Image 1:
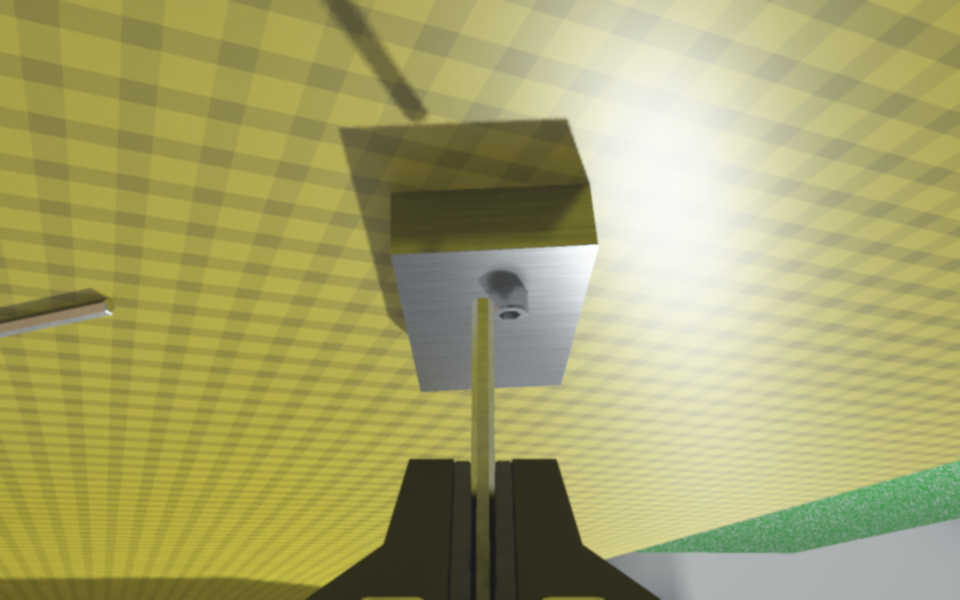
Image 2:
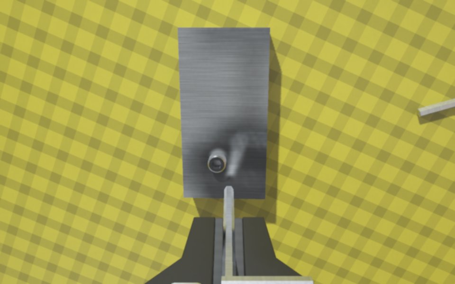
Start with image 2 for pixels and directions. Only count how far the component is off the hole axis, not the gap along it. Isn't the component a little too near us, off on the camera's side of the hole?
No
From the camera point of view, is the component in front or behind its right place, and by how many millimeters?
Behind, 7 mm
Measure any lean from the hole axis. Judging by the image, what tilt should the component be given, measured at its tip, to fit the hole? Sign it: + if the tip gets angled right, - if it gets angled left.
3°
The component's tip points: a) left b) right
a
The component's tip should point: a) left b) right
b
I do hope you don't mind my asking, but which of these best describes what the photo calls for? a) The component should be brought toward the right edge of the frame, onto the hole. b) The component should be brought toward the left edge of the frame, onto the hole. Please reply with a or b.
b
